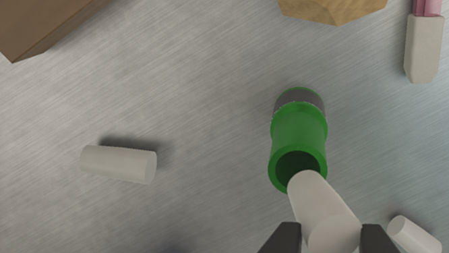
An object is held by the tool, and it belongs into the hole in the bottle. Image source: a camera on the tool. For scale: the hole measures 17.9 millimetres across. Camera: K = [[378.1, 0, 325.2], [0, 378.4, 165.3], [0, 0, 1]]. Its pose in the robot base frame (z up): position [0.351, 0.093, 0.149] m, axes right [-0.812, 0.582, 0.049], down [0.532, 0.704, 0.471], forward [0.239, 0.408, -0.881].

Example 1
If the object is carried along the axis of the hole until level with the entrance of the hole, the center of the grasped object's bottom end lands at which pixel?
(305, 181)

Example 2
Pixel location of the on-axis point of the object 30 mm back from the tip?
(332, 232)

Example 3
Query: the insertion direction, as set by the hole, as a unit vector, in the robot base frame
[0.00, 0.00, -1.00]

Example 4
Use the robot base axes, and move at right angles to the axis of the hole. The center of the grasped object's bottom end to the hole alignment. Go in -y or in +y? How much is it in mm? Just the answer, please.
-y, 5.6 mm

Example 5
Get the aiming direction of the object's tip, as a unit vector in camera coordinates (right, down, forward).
[-0.33, -0.44, 0.84]

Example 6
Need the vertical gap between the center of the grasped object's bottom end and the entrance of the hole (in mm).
4.6 mm

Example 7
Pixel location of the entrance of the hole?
(297, 170)

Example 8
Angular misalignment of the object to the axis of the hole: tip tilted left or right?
left

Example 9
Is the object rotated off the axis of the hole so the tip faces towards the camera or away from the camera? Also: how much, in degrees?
away, 1.2 deg

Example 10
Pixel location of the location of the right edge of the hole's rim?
(320, 171)

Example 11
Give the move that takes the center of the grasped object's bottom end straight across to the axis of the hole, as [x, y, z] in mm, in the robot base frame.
[-0.3, -5.6, 0.0]

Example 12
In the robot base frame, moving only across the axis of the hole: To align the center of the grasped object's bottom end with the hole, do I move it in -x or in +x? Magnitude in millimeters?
-x, 0.3 mm

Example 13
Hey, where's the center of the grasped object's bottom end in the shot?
(305, 187)

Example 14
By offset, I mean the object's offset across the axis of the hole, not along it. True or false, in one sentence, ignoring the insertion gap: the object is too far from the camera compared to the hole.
True, it is too far from the camera.

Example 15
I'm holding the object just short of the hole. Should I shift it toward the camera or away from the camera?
I should shift it toward the camera.
